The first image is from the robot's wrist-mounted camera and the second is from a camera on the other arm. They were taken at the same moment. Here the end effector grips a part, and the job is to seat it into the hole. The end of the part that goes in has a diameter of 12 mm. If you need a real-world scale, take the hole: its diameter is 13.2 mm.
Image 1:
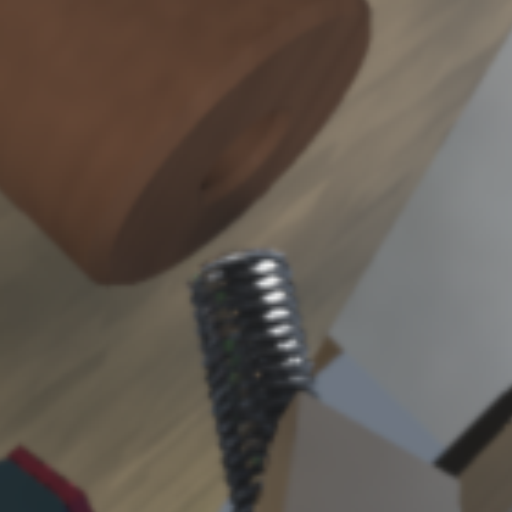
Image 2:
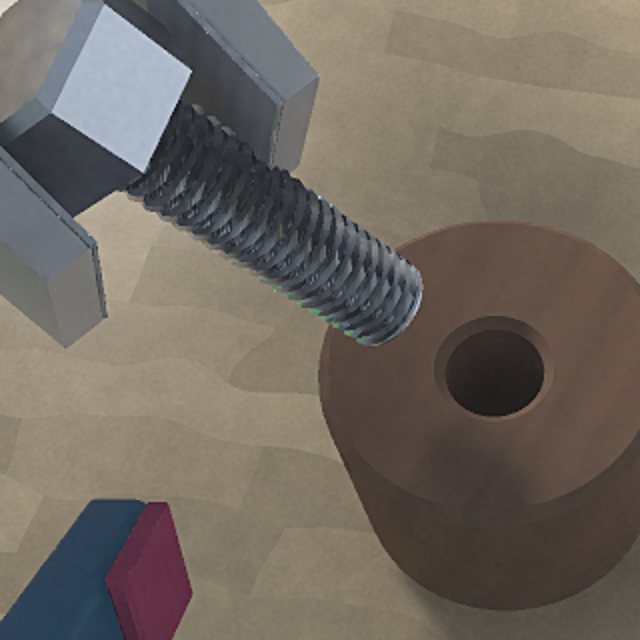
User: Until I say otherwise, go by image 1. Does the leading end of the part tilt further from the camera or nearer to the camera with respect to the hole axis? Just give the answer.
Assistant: further

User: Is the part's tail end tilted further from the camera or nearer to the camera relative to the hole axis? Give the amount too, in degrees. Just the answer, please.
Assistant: 16.6 degrees nearer

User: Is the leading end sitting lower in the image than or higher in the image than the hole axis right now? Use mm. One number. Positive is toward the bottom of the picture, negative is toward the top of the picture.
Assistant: 10.2

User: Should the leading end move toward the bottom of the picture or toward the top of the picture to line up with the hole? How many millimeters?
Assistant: 10.2 mm up

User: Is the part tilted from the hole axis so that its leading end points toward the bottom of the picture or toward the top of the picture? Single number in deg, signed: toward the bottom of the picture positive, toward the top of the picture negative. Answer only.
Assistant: -30.2

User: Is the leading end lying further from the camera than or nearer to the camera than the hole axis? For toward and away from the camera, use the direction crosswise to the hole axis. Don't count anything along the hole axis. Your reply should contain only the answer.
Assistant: nearer

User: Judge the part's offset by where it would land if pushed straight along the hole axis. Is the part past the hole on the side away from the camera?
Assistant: No
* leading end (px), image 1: [238, 270]
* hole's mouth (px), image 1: [244, 156]
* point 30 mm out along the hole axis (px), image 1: [424, 325]
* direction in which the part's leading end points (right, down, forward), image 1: [-0.26, -0.85, 0.47]
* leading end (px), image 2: [388, 305]
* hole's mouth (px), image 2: [494, 367]
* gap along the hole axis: 10.9 mm
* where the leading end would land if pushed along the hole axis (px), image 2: [401, 350]
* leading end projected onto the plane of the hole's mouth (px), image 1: [171, 206]

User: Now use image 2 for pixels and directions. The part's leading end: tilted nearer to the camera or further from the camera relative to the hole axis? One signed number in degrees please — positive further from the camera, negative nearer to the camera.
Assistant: -9.7
